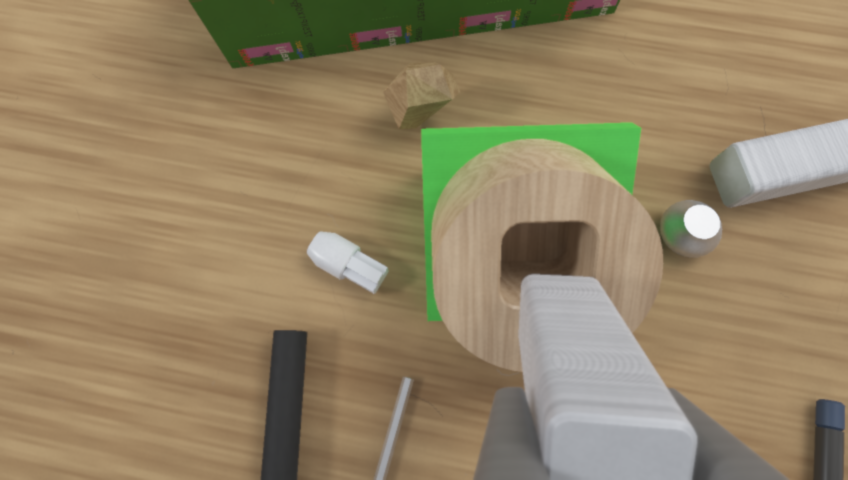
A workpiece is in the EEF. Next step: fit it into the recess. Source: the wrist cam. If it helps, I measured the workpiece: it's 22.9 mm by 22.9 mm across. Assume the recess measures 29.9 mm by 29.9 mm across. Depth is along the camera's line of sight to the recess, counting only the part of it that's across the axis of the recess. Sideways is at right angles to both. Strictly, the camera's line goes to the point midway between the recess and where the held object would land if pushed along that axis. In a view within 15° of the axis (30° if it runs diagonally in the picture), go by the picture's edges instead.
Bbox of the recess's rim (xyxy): [499, 221, 599, 308]
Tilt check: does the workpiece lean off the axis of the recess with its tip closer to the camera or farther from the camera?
Farther
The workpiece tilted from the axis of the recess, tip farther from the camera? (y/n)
Yes
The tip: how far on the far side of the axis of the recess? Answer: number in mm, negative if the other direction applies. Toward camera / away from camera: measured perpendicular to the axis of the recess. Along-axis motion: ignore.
7.5
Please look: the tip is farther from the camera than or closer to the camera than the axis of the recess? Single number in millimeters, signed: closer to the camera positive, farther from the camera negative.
-7.5
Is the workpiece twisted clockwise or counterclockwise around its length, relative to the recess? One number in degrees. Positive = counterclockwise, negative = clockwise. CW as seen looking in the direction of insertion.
-2
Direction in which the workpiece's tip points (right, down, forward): [0.12, -0.22, 0.97]
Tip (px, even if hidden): [558, 311]
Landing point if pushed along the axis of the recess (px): [548, 288]
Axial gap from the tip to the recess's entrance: 14.3 mm
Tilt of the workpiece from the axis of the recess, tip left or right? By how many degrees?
Right, 2°
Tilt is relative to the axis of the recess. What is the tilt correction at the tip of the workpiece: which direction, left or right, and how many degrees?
Left, 2°
